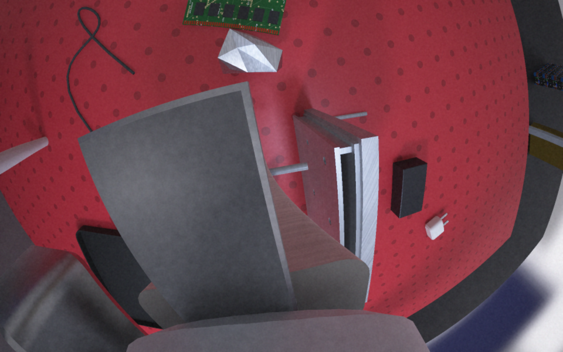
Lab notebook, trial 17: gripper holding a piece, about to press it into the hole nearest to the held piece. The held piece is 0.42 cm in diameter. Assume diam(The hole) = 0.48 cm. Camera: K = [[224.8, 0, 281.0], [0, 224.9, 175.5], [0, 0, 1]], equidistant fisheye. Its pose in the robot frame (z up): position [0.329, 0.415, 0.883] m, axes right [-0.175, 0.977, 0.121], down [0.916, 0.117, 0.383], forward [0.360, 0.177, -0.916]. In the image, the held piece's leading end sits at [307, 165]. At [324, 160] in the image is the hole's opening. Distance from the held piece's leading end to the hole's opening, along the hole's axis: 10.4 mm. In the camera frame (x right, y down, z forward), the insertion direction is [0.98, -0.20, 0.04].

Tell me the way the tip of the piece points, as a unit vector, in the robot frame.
[-0.34, 0.94, 0.08]
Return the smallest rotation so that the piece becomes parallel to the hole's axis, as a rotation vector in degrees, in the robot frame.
[-4, -2, 0]
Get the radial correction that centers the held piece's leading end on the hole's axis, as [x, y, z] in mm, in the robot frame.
[-0.1, -0.1, -1.7]
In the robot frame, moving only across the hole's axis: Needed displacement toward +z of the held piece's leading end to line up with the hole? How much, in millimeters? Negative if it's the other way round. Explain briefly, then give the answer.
Move toward the bottom of the picture ≈ -0.8 mm, along [0.87, 0.32, 0.38]
Move away from the viewer ≈ 1.5 mm, along [0.35, 0.13, -0.93]
z: -0.8 × 0.38 + 1.5 × -0.93 = -1.7 mm
So: -1.7
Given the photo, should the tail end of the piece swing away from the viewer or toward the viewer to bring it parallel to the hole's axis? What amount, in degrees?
Hard to tell from this view: probably between 17 degrees toward and 13 degrees away. A closer look or another angle would help.
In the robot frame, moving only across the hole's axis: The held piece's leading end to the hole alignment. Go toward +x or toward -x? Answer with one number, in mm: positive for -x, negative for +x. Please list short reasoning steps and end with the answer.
Move toward the bottom of the picture ≈ -0.8 mm, along [0.87, 0.32, 0.38]
Move away from the viewer ≈ 1.5 mm, along [0.35, 0.13, -0.93]
x: -0.8 × 0.87 + 1.5 × 0.35 = -0.2 mm
So: 0.2
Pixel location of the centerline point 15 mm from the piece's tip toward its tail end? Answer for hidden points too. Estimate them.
[280, 170]
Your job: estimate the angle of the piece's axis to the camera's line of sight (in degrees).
85 degrees
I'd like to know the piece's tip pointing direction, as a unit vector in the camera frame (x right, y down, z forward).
[0.98, -0.17, -0.03]
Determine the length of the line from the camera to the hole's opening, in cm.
12.7 cm
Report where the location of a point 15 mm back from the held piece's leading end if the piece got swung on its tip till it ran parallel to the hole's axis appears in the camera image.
[280, 171]
